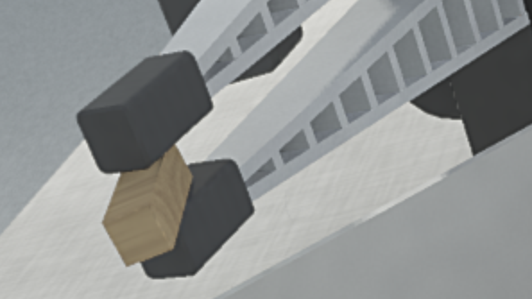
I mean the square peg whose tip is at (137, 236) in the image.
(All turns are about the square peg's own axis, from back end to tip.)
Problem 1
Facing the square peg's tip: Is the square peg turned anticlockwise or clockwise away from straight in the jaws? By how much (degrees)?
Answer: Anticlockwise, 4.9°

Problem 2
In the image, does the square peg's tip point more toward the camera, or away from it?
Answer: Toward

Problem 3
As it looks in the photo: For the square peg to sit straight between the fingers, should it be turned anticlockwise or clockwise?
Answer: Clockwise

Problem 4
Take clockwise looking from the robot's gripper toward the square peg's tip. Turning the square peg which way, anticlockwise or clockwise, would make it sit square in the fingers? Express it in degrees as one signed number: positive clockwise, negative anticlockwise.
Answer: -4.9
